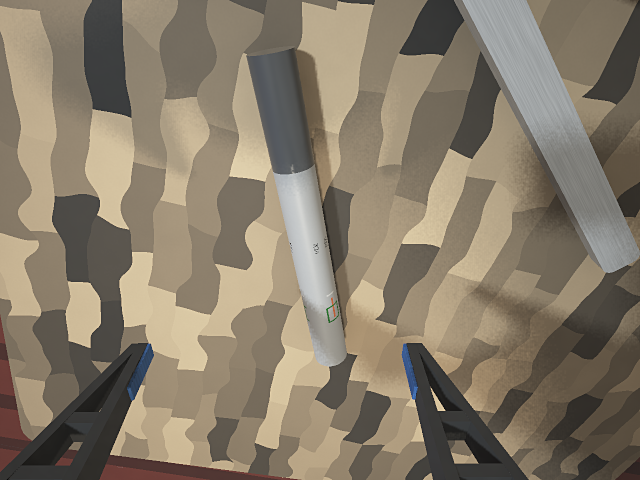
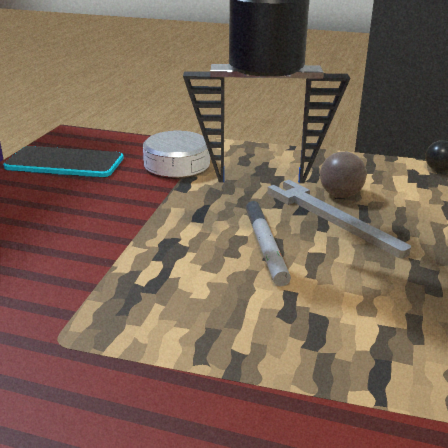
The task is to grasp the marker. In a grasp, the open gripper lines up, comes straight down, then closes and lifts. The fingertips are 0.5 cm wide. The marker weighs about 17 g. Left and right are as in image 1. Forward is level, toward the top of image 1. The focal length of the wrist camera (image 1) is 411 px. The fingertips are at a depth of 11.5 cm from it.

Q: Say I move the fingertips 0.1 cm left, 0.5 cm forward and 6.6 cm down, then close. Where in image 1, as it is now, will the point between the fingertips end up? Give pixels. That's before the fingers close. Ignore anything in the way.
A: [287, 222]

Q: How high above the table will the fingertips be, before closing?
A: 0.5 cm

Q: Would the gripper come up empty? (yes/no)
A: no

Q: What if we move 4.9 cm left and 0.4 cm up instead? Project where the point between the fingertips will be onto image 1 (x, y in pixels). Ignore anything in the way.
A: [97, 361]

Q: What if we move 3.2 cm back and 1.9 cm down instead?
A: [286, 374]

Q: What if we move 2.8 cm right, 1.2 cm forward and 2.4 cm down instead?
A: [369, 264]

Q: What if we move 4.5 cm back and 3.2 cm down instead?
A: [290, 370]
